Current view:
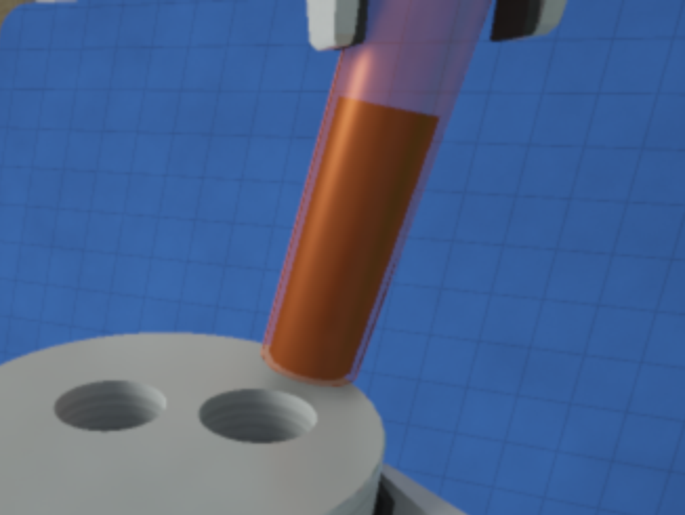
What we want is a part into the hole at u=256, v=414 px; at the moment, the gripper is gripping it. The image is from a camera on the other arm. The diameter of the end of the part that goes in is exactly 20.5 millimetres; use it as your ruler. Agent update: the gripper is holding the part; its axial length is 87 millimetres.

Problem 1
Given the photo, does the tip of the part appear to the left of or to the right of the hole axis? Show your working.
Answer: Leading end at [307, 367], hole at [256, 414]
Gap along the axis ≈ 2.2 mm
Pushed straight in, it lands at [306, 377]
Its miss has a component of 45.9 px right
Scale that way ≈ 5.01 px/mm
Offset = 45.9 / 5.01 = 9.2 mm
So: Right
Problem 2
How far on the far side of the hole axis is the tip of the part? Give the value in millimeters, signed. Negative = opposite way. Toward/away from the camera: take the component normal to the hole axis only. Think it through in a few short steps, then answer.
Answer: Leading end at [307, 367], hole at [256, 414]
Gap along the axis ≈ 2.2 mm
Pushed straight in, it lands at [306, 377]
Its miss has a component of 39.2 px to the far side
Scale that way ≈ 2.17 px/mm
Offset = 39.2 / 2.17 = 18.1 mm
So: 18.1
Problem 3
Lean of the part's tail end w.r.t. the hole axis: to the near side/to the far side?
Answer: Far side
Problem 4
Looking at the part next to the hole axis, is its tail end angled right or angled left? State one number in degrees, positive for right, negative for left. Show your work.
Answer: Leading end at [307, 367]
50 mm back along its center line: [392, 93]
If it were straight, that would be at [338, 88]
The difference has a component of 56.6 px right
At about 6.13 px/mm, that's 56.6 / 6.13 = 9.2 mm
Its tail end leans asin(9.2 / 50) = 11° that way, so its leading end points left
So: 11
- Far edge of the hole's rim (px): [260, 389]
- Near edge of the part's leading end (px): [307, 384]
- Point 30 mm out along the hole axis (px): [267, 253]
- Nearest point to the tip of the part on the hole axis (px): [257, 403]
